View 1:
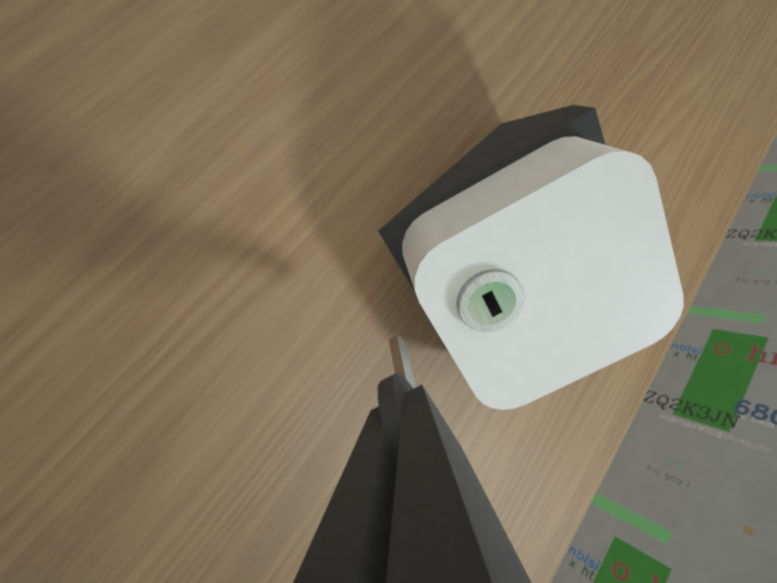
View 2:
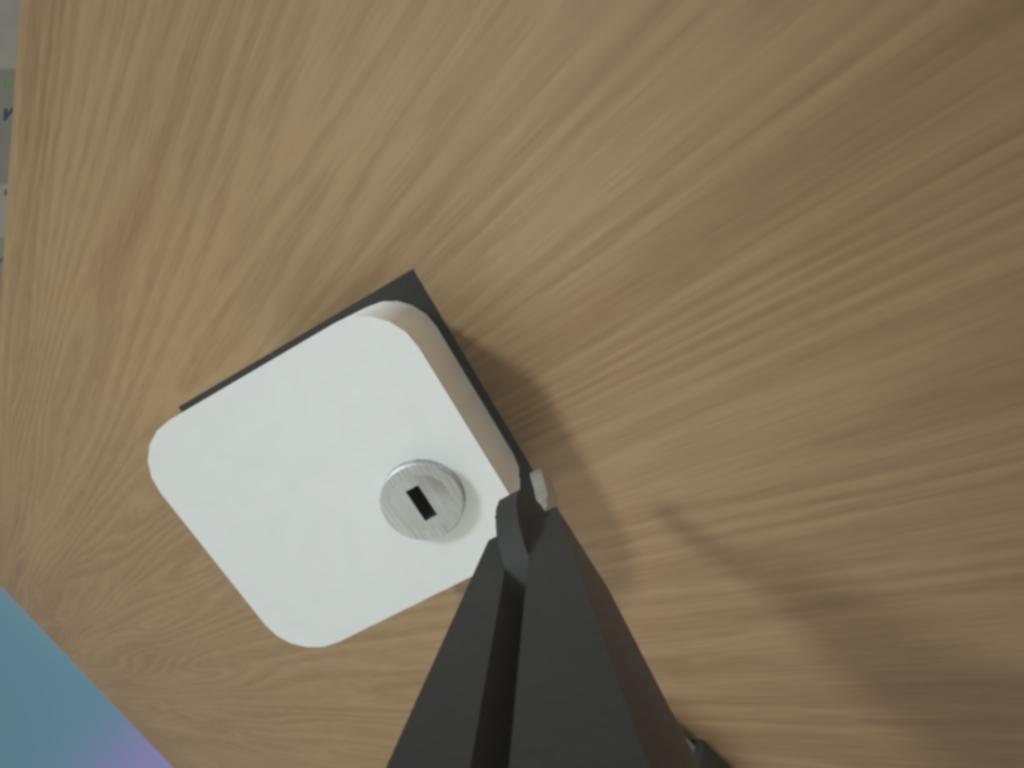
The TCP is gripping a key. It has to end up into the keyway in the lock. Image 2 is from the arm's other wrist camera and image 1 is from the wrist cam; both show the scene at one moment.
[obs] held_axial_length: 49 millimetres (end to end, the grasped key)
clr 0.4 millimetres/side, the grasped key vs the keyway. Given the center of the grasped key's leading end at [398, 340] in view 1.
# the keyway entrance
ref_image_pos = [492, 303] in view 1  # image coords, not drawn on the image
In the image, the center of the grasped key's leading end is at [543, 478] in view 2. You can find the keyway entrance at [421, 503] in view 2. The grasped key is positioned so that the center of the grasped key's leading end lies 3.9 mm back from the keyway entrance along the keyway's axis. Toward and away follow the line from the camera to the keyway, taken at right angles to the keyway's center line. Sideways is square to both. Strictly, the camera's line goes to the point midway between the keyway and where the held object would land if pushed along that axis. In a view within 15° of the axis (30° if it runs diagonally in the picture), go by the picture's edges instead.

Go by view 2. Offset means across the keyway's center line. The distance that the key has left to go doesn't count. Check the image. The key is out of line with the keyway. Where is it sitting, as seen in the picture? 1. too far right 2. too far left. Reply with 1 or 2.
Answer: 1

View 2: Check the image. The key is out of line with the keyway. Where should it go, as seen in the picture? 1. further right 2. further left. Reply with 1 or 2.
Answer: 2

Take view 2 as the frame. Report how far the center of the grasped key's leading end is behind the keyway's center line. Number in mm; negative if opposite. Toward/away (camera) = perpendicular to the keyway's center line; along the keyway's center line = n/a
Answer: -12
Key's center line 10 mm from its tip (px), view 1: [402, 363]
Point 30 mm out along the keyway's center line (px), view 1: [537, 373]
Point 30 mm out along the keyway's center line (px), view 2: [390, 587]
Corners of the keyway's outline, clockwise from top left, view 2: [405, 491], [418, 484], [437, 514], [425, 521]
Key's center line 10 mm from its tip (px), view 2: [544, 500]
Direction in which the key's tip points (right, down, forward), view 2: [0.01, -0.27, 0.96]
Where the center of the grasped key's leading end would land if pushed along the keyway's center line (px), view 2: [542, 470]
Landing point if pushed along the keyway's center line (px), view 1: [396, 332]
